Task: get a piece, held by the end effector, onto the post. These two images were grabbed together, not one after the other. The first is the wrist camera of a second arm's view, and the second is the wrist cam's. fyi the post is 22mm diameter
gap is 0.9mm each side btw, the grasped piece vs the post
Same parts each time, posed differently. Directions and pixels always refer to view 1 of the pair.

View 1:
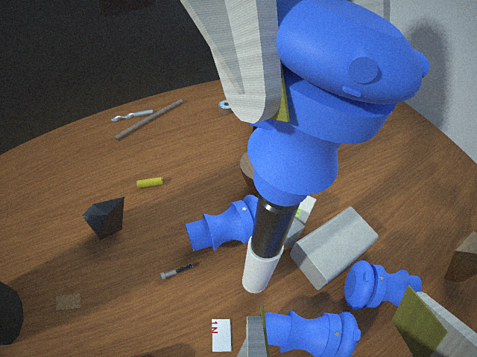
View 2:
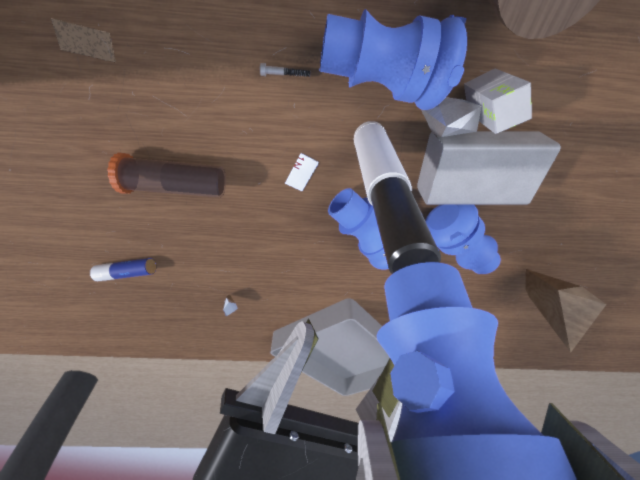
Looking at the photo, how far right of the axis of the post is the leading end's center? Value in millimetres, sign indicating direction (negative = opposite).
-0.9
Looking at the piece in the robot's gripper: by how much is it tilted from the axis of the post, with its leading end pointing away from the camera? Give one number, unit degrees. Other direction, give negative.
6
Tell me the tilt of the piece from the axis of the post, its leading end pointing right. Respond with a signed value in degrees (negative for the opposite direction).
-7
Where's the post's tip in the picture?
[280, 194]

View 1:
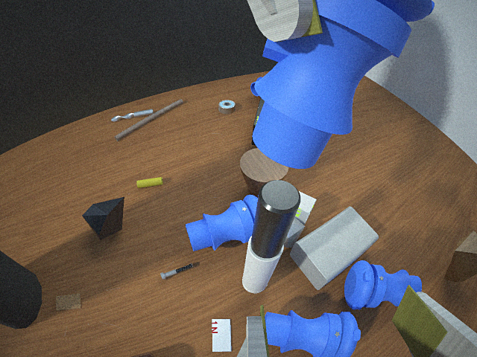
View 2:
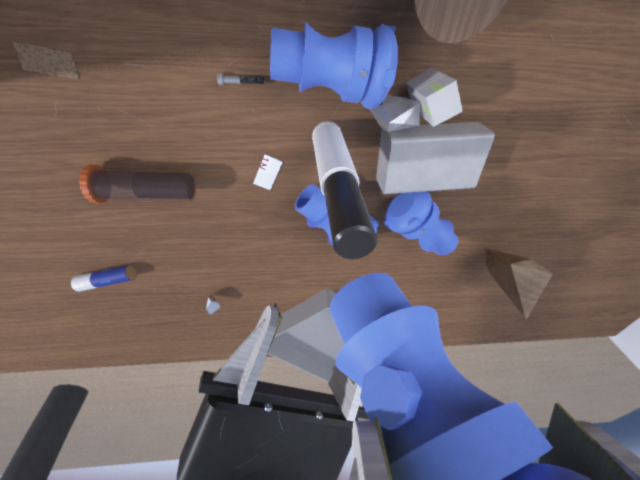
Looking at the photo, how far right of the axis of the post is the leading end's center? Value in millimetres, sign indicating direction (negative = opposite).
-3.0
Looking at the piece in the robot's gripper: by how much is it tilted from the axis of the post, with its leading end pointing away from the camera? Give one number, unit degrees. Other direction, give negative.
-10
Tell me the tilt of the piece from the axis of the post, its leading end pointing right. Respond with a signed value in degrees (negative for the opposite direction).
-11
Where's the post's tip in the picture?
[280, 194]
